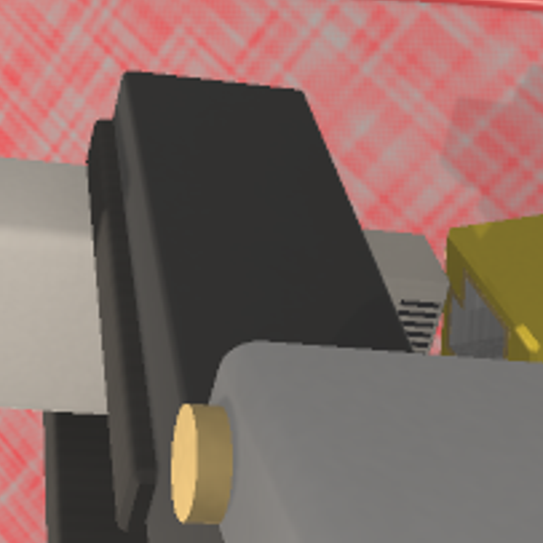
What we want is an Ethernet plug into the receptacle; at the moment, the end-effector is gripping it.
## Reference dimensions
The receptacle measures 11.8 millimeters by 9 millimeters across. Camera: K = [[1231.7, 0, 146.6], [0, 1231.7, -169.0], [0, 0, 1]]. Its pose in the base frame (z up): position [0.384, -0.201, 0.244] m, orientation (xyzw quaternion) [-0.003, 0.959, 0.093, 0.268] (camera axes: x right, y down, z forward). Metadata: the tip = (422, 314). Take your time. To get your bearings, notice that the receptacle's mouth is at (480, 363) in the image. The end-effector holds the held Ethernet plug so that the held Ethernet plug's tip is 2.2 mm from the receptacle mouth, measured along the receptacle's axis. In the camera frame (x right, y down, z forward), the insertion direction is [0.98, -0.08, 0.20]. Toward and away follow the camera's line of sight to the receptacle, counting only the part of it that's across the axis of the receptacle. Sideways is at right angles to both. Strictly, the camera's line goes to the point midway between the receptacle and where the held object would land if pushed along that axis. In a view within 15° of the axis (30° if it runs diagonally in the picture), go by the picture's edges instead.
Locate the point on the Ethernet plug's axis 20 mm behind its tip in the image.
(200, 295)
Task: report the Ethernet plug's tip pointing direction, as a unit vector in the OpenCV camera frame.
[0.98, 0.14, 0.17]
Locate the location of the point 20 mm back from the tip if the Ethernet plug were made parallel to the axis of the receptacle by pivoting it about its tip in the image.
(200, 351)
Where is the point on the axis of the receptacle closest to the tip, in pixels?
(456, 368)
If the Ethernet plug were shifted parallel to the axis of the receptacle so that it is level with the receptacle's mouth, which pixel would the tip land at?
(445, 310)
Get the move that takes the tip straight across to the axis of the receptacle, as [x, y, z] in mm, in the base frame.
[-4.5, 0.9, 4.8]
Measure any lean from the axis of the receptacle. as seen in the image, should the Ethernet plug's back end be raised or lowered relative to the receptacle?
it should be lowered.
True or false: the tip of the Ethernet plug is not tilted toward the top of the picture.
True
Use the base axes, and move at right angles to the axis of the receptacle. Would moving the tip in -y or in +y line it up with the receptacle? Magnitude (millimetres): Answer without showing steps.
0.9 mm +y
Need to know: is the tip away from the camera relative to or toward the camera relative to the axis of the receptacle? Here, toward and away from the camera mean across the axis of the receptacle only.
away
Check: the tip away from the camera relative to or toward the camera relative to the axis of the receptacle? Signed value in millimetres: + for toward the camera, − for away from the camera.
-4.9
